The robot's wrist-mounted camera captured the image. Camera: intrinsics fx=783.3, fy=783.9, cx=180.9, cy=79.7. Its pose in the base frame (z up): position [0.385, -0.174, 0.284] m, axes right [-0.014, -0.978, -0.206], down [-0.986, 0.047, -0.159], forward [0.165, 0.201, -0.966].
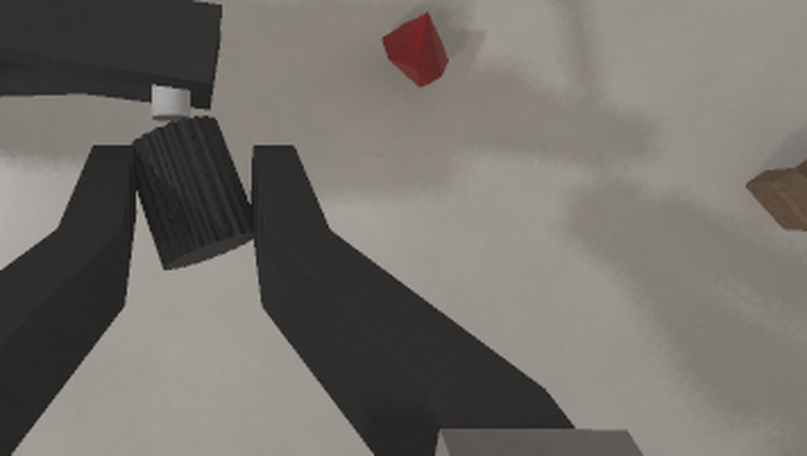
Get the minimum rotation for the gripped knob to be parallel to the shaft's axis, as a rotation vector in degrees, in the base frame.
[-2, -3, -21]

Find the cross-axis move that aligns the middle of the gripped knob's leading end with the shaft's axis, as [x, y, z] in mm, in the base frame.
[0.1, -0.2, 1.2]

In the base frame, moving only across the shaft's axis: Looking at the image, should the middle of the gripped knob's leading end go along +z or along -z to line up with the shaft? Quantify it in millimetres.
+z, 1.2 mm

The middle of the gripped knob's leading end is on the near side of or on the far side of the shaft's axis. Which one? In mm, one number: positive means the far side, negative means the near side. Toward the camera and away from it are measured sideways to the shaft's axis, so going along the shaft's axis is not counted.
1.2

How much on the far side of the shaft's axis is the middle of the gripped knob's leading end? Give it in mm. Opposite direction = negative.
1.2

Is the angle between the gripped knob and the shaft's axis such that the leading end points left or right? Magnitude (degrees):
left, 20 degrees

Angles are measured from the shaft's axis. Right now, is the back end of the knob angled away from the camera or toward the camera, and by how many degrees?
Toward the camera, 7 degrees

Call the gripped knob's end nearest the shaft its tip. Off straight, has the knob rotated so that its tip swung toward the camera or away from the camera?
Away from the camera
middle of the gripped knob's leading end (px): (170, 137)
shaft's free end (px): (170, 118)
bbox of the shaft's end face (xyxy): [151, 114, 189, 121]
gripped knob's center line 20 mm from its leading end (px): (210, 247)
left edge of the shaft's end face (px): (151, 118)
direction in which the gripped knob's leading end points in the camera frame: [-0.34, -0.88, 0.34]
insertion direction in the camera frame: [0.00, -0.97, 0.25]
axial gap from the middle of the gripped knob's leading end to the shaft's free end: 3.2 mm
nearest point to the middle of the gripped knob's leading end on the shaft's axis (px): (170, 136)
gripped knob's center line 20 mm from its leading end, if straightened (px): (169, 256)
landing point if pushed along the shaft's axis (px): (170, 119)
